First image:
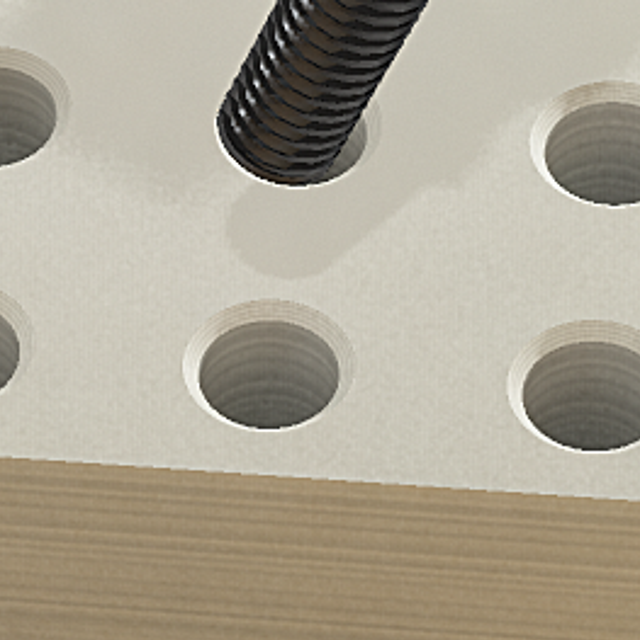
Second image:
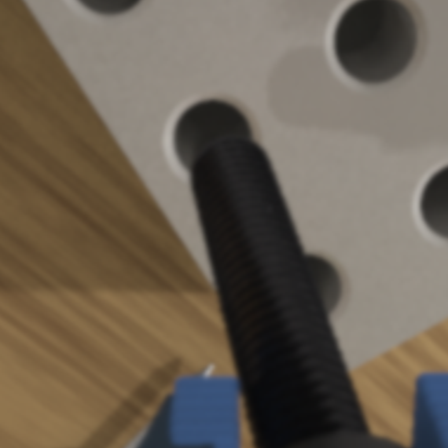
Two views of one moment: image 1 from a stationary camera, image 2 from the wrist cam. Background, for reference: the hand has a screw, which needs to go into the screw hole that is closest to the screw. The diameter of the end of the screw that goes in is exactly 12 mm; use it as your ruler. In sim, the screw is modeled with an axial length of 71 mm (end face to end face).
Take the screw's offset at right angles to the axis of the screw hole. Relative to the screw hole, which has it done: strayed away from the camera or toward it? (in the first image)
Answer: away
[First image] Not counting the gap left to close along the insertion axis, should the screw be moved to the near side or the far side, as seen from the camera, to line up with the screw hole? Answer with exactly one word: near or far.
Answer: near
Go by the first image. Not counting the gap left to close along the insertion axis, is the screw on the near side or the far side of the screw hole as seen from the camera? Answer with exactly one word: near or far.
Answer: far
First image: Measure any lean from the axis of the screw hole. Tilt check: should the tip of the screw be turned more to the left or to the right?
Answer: right
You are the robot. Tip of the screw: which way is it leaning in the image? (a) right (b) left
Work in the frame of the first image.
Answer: b
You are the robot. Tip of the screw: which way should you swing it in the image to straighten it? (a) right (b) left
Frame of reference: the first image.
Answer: a
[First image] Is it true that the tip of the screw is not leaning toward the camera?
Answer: Yes
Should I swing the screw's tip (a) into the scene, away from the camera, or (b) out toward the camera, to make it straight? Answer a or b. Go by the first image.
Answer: b
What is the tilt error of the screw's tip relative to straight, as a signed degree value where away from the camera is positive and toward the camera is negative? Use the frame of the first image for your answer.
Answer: +3°
